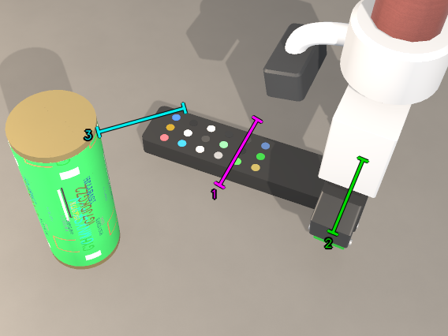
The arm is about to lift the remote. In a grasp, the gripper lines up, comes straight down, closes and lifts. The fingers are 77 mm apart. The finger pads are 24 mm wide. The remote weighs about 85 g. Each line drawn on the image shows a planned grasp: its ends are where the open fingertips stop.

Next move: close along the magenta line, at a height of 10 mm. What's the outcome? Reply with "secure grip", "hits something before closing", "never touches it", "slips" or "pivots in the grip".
secure grip
